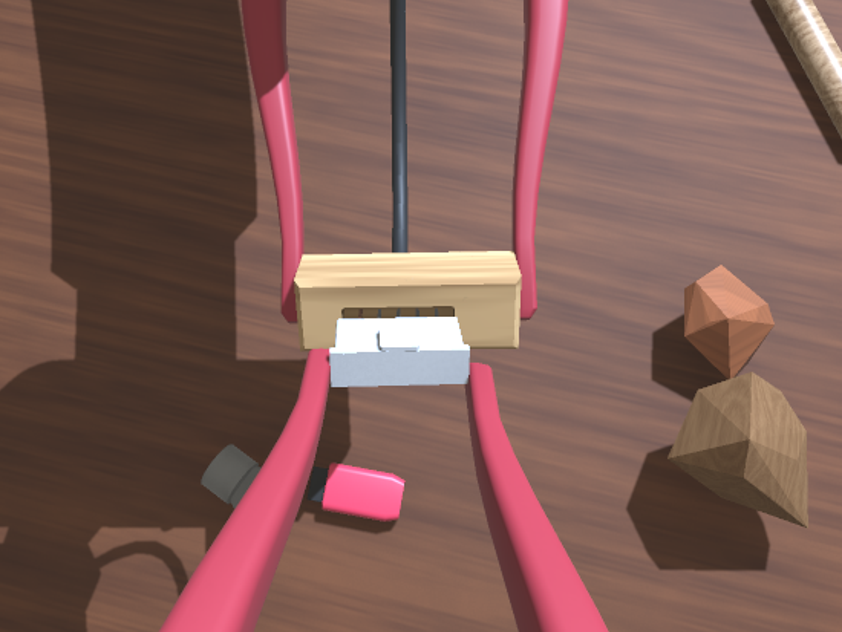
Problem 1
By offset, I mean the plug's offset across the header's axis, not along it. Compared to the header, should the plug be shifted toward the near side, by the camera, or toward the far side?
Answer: Toward the far side, 3.5 mm.
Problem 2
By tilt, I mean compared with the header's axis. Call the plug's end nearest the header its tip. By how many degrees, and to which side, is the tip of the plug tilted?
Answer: 3° to the left
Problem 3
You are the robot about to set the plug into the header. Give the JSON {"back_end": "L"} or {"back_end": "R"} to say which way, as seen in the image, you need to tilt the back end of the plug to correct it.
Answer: {"back_end": "L"}
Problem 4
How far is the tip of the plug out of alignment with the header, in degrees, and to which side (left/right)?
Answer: 3 degrees, left
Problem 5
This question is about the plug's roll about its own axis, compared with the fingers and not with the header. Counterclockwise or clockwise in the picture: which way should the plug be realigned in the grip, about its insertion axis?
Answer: clockwise
